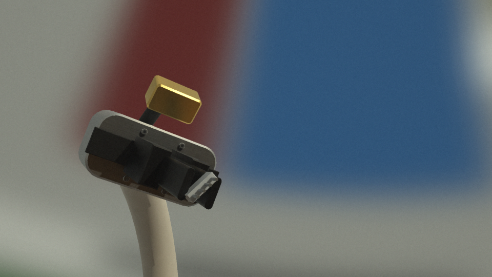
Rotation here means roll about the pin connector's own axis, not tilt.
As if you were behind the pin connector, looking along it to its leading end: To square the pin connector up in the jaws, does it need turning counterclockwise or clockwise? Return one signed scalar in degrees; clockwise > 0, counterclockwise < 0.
29
